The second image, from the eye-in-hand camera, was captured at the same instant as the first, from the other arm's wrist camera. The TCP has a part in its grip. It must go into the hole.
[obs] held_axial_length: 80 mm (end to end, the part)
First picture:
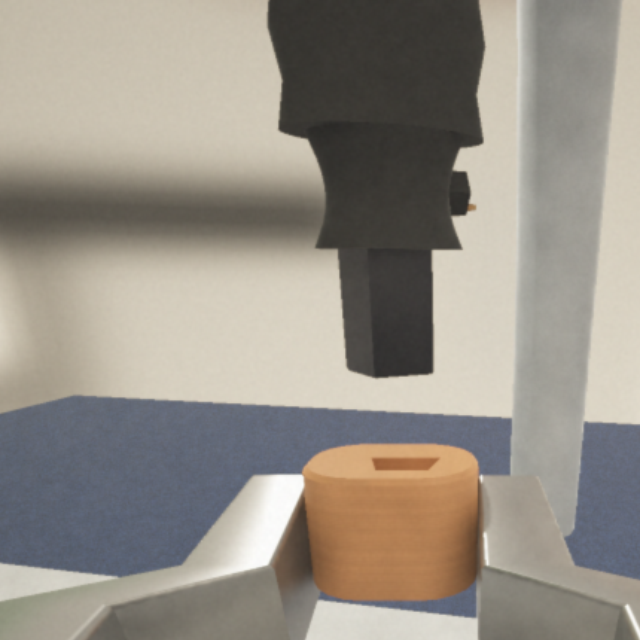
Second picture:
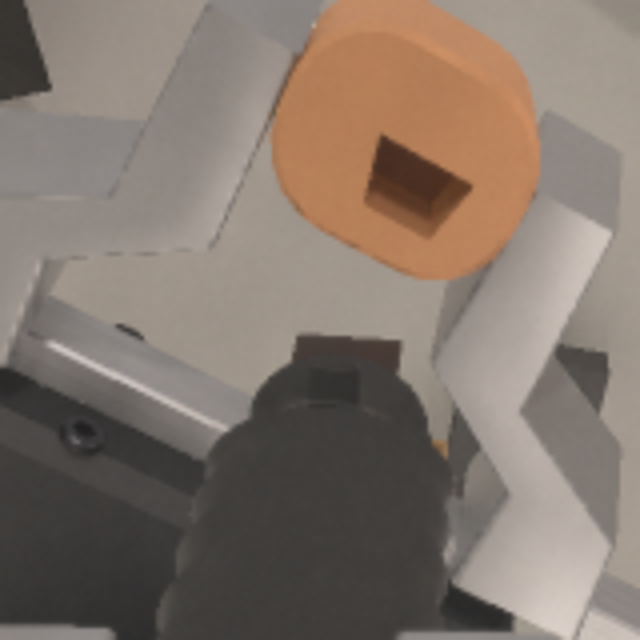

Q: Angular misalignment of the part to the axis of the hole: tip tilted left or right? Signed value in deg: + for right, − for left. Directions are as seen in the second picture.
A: +1
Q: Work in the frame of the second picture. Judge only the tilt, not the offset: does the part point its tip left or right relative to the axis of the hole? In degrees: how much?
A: right, 1 deg
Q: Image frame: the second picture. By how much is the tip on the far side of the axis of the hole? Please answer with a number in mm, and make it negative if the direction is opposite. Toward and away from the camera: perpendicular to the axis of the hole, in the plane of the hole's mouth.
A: +12
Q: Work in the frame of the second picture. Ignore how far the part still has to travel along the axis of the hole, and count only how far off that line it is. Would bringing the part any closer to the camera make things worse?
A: No
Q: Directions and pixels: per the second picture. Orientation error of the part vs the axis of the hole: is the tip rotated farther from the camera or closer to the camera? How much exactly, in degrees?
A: closer, 2 deg
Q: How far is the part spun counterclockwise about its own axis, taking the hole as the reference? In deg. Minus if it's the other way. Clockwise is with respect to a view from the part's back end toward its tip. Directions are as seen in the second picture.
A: +25
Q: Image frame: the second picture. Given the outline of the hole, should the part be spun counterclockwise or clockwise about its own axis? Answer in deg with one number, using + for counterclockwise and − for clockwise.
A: -25
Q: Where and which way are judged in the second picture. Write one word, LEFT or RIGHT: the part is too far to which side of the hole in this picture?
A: LEFT
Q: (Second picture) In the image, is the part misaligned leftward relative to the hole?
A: Yes
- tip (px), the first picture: (395, 372)
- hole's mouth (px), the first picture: (403, 464)
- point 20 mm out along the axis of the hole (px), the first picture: (397, 309)
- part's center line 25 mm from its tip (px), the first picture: (384, 94)
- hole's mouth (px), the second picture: (411, 191)
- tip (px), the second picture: (349, 367)
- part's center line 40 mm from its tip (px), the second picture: (307, 597)
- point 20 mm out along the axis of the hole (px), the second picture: (404, 259)
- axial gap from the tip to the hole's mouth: 14 mm
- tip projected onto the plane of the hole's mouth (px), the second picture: (358, 314)
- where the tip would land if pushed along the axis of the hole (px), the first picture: (400, 493)
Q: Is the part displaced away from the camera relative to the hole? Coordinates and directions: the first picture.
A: No
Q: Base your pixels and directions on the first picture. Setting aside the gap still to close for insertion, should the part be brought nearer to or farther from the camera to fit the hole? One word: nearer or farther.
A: farther
